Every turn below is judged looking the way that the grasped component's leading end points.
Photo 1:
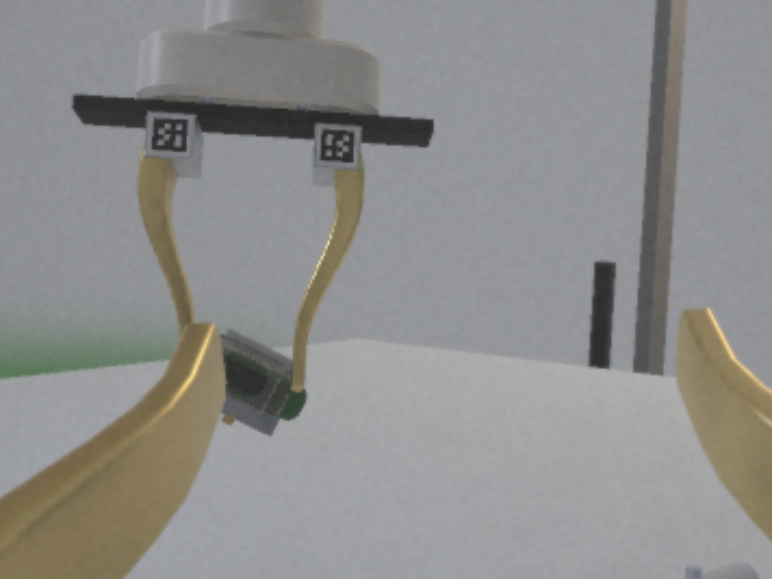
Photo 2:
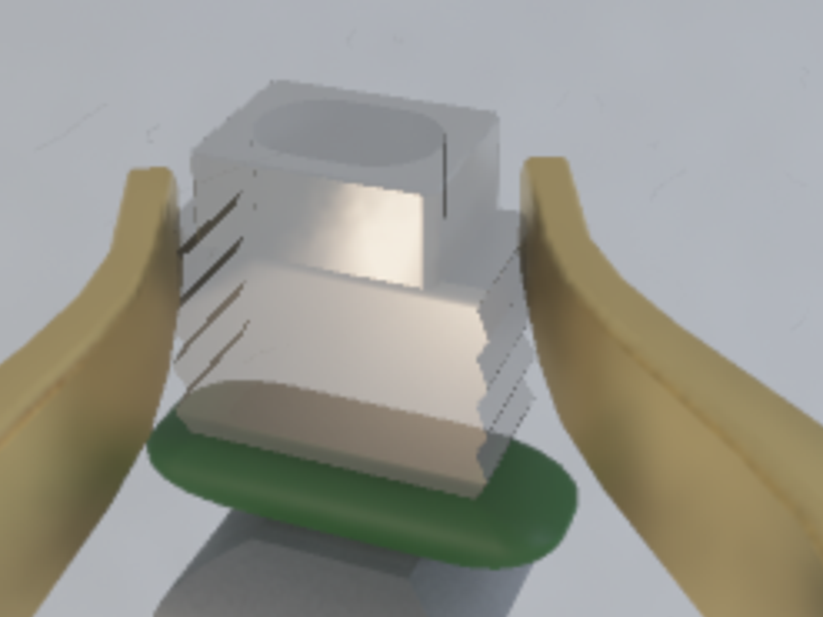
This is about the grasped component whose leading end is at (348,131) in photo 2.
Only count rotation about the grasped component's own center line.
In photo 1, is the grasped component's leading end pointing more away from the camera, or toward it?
Toward
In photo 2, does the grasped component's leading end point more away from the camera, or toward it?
Toward
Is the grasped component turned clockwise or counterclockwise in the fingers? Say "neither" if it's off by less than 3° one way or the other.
Counterclockwise
